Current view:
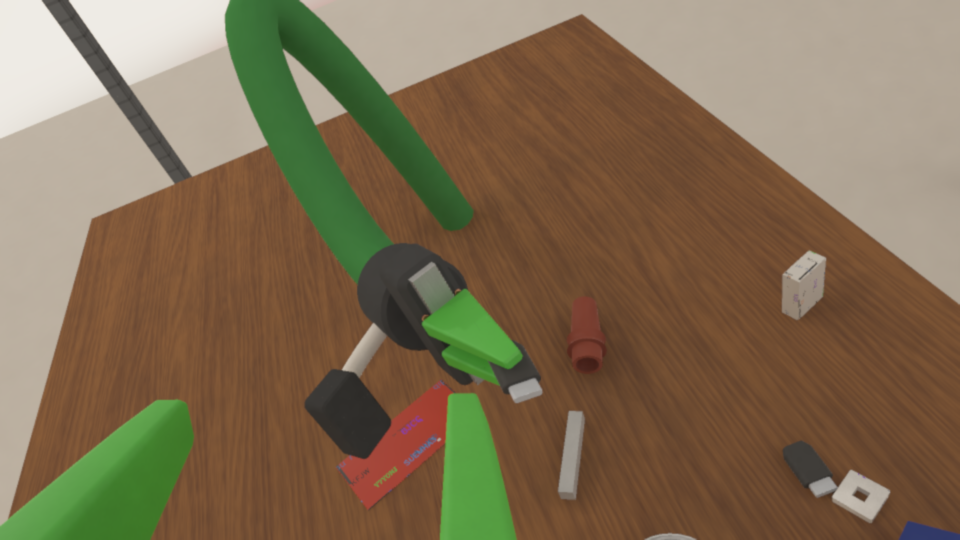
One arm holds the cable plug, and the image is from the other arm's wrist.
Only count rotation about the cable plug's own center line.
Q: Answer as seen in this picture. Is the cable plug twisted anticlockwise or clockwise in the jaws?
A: Clockwise
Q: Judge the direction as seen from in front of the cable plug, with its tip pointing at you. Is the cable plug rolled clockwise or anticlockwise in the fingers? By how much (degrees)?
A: Clockwise, 16°
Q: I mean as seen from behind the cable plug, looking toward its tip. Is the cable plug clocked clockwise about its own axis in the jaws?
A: No
